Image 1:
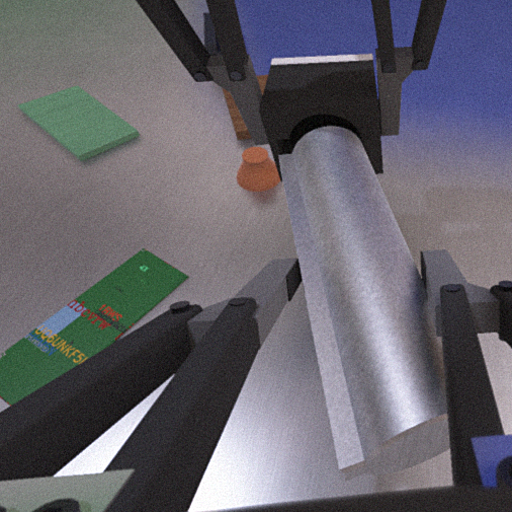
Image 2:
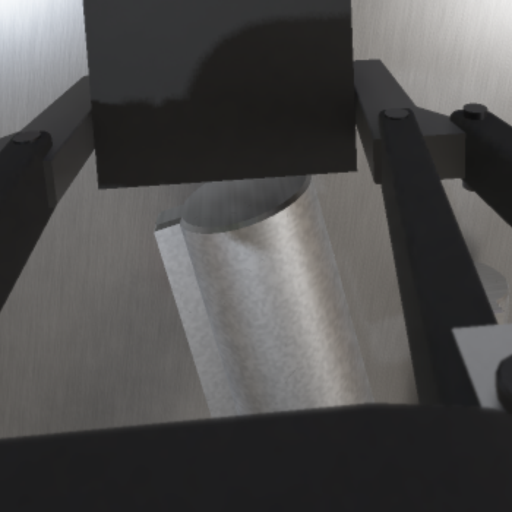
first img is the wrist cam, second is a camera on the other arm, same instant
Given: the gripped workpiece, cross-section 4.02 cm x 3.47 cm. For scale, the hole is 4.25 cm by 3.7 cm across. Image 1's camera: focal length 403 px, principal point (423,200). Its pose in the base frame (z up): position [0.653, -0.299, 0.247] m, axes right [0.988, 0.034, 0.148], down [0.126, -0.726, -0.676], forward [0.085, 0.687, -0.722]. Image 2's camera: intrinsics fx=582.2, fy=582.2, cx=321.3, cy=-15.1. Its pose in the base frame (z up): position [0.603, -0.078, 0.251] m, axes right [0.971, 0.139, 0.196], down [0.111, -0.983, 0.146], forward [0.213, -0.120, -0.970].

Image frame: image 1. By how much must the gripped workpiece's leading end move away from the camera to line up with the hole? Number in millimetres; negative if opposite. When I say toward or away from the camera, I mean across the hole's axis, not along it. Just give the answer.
2.3
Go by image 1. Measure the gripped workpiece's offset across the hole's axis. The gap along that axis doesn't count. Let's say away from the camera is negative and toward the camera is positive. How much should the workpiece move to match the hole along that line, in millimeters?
-2.3 mm
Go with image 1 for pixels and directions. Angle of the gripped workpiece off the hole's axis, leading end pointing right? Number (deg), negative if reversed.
-12
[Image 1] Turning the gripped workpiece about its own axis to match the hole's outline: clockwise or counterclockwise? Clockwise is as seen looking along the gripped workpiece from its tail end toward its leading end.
Counterclockwise
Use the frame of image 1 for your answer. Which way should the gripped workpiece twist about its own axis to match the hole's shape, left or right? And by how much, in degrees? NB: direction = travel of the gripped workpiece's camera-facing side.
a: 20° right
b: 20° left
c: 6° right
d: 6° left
d
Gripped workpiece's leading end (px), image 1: (328,155)
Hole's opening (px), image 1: (326,145)
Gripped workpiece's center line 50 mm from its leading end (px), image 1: (352,227)
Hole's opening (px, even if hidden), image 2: (237,142)
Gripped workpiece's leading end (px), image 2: (244,190)
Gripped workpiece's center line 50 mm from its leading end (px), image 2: (295,365)
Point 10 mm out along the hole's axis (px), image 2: (239,180)
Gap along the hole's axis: 11.7 mm
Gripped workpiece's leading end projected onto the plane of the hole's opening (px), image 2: (242,145)
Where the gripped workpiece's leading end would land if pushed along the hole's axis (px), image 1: (328,141)
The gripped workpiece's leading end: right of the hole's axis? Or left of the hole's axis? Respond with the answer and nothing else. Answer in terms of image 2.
Right
